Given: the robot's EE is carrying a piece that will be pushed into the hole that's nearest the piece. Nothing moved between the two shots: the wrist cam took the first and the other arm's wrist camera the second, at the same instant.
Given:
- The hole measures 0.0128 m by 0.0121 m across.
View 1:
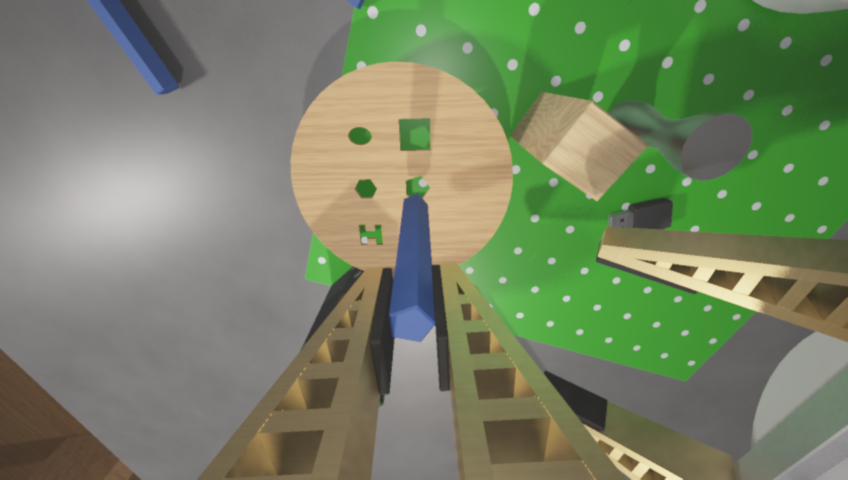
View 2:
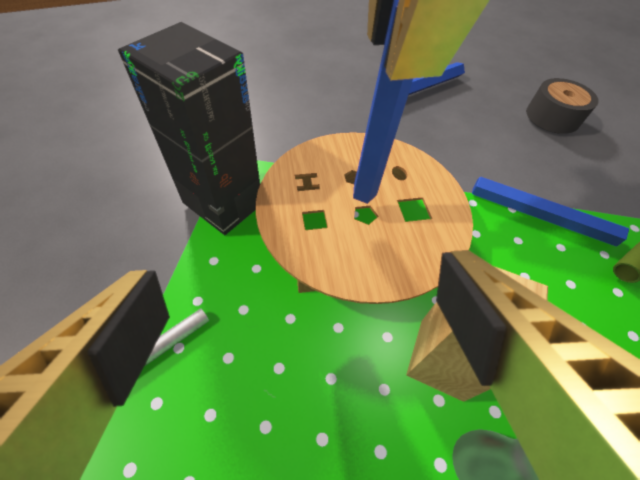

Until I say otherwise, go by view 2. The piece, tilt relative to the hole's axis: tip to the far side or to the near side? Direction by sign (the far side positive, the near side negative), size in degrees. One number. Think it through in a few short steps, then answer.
Tip at (363,194)
50 mm back along its center line: (388,101)
If it were straight, that would be at (385,97)
The difference has a component of 2.9 px to the near side
At about 1.73 px/mm, that's 2.9 / 1.73 = 1.7 mm
Its back end leans asin(1.7 / 50) = 2° that way, so its tip points to the far side
Answer: 2

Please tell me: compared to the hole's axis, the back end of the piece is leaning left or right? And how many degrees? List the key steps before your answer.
Tip at (363,194)
50 mm back along its center line: (388,101)
If it were straight, that would be at (385,97)
The difference has a component of 3.0 px right
At about 2.96 px/mm, that's 3.0 / 2.96 = 1.0 mm
Its back end leans asin(1.0 / 50) = 1° that way, so its tip points left
Answer: 1° right

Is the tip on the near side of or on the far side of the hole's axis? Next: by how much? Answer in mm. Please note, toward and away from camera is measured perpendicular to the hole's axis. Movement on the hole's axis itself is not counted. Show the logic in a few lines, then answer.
View 2: tip at (363,194), hole at (365,214)
View 1: tip at (414,205), hole at (416,188)
Let g be the gap along the axis, d the offset away from view 2's camera, and s the offset to the right in view 2
s ≈ -3.0 mm
In view 2 it looks 8.7 mm out along the axis: 0.63 g + 0.77 d + 0.01 s = 8.7
In view 1 it looks 0.2 mm across the axis (right is positive): -0.97 d + 0.25 s = 0.2
Solving: g = 15.1 mm, d = -1.0 mm
Answer: 1.0 mm to the near side

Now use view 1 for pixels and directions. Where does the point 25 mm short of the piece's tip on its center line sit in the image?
(414,227)

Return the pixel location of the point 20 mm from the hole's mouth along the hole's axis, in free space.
(414,202)

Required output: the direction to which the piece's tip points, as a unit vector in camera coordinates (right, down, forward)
[-0.01, -0.45, 0.89]

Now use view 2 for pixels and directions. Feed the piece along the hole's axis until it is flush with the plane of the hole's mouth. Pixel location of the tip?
(359,214)

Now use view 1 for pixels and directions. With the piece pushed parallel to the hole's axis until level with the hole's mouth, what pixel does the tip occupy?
(416,194)
